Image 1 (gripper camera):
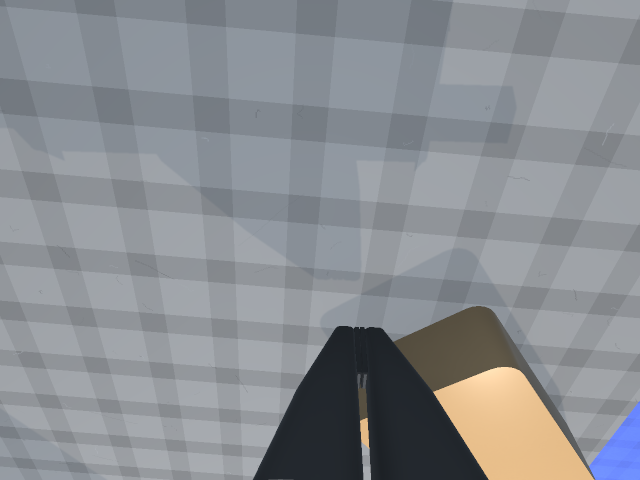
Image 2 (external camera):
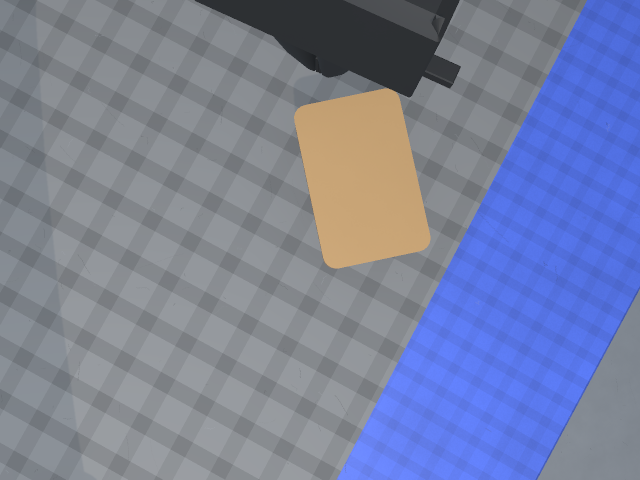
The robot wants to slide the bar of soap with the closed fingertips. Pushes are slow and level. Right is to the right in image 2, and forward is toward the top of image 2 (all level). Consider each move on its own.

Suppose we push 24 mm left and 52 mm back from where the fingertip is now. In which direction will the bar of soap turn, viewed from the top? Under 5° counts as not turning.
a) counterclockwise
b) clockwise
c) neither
a

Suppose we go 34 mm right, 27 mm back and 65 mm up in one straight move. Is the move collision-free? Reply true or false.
true

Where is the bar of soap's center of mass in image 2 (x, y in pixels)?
[359, 181]

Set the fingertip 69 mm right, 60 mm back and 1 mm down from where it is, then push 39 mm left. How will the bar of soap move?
It slides along with almost no turn.

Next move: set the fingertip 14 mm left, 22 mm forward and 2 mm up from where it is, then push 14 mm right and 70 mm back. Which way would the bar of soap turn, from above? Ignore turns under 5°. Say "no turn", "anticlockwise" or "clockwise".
anticlockwise

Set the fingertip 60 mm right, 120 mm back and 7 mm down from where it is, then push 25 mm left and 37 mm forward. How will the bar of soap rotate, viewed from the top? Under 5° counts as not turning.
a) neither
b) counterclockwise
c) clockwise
a

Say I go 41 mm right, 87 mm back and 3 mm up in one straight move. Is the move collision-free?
No.

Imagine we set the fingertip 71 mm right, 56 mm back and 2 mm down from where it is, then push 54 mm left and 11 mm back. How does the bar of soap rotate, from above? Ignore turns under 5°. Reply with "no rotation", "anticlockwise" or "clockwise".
clockwise

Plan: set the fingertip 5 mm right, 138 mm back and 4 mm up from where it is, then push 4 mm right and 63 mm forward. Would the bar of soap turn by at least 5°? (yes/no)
yes

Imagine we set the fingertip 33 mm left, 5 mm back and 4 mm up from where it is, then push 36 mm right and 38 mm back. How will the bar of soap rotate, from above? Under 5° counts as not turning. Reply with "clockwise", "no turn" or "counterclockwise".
no turn

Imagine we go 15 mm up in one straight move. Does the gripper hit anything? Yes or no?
No
